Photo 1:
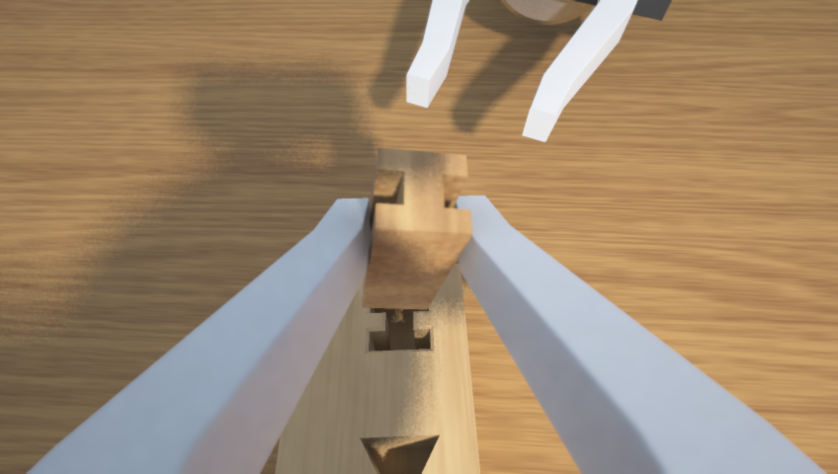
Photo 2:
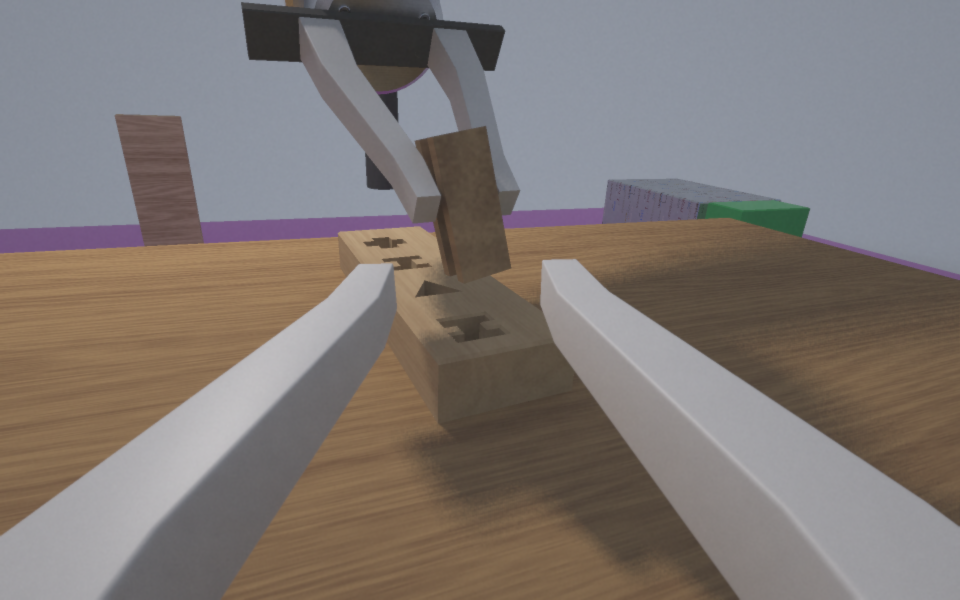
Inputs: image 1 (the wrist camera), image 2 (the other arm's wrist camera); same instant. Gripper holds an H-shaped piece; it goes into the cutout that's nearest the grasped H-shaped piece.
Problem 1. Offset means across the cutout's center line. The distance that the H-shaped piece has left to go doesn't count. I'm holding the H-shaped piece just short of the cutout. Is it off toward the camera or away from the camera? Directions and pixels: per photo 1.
It's off away from the camera.
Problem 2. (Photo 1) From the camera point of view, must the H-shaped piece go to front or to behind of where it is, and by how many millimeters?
To front, 2.7 mm
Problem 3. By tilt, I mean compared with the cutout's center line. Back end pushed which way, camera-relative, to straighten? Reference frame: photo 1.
Away from the camera.
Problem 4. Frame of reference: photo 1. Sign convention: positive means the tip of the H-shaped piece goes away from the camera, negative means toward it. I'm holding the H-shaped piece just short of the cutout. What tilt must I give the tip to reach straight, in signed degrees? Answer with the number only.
-9
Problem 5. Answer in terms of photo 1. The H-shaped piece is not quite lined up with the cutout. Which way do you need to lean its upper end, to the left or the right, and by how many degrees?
To the left, 10°
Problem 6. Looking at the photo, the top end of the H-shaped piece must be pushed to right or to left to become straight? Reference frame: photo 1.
left
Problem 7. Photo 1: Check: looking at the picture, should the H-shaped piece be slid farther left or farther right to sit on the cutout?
Farther left
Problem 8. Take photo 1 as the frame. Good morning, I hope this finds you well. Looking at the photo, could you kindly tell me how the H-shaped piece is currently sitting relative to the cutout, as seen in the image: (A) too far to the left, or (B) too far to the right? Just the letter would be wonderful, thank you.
B
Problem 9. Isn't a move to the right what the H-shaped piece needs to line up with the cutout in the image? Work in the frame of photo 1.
No
